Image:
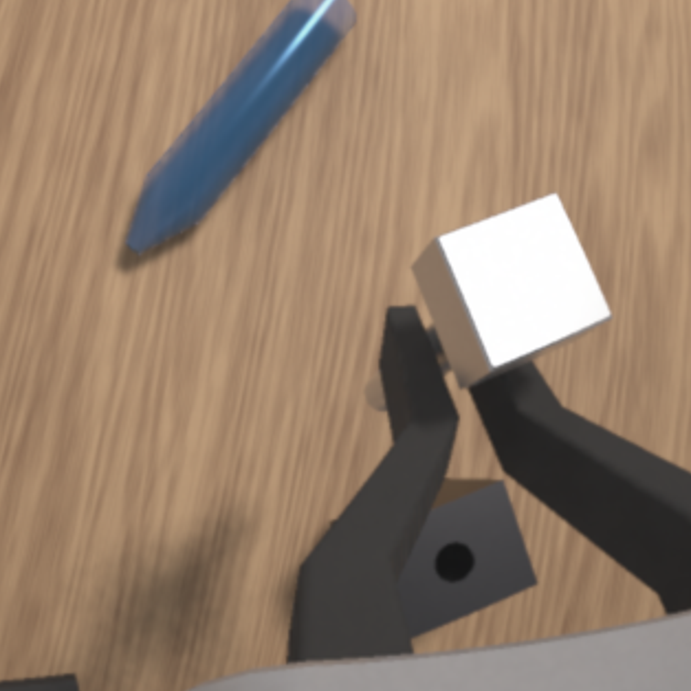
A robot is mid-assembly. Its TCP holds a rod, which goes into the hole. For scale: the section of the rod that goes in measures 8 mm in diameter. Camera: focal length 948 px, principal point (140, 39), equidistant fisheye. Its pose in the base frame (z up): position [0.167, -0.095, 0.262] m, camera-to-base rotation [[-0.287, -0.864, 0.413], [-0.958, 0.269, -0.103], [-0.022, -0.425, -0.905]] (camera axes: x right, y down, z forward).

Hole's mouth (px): (454, 562)
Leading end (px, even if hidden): (384, 392)
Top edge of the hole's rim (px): (454, 543)
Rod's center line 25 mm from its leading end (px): (416, 367)
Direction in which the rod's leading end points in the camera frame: [0.02, 0.51, 0.86]
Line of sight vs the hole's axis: 18 degrees
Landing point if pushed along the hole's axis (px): (356, 401)
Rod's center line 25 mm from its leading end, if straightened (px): (416, 381)
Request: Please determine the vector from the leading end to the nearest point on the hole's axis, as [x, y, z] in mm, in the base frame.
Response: [-43.3, -9.4, 0.0]
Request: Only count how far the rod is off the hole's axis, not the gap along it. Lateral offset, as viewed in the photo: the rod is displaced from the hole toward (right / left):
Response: Left
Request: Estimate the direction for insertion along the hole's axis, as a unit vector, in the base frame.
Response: [0.00, 0.00, -1.00]
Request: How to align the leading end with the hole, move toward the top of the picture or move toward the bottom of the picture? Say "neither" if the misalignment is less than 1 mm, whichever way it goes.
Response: Down
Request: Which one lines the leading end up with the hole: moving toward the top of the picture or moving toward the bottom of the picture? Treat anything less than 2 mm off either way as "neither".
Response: Down
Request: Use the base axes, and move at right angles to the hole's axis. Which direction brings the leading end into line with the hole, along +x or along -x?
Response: -x
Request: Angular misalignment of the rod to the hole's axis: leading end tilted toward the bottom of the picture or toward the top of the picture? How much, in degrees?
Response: Down, 6 degrees
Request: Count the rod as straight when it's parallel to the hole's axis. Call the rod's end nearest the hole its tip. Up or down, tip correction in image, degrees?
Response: Up 6°
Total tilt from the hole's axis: 6 degrees
